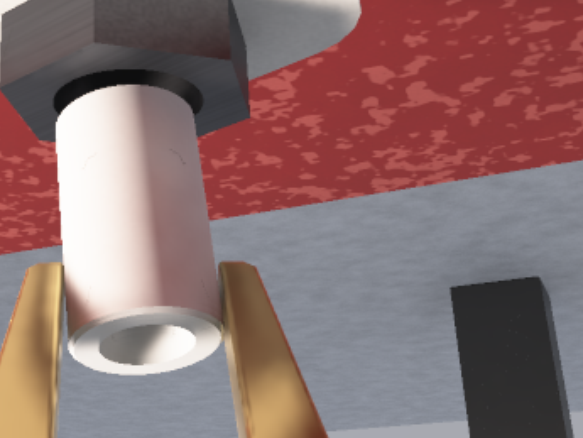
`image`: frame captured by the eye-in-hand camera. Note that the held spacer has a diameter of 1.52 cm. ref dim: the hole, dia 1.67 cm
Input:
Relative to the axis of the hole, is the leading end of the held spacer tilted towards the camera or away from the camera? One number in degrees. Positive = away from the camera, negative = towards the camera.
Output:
10
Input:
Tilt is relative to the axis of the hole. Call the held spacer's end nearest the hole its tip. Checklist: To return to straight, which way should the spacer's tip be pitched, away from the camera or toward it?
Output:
The tip should be pitched 10° toward the camera.
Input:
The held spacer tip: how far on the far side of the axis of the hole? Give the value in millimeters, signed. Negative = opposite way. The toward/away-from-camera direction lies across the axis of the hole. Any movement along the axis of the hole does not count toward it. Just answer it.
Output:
0.0
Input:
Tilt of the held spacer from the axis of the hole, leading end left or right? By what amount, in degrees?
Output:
Left, 4 degrees
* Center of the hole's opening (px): [128, 103]
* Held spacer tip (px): [124, 126]
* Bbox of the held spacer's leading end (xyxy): [56, 84, 193, 164]
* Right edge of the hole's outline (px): [203, 102]
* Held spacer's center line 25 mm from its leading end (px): [146, 338]
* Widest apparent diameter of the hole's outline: 150 px
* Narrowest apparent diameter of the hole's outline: 65 px
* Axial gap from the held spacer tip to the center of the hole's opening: 2.8 mm
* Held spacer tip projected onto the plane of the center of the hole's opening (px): [124, 103]
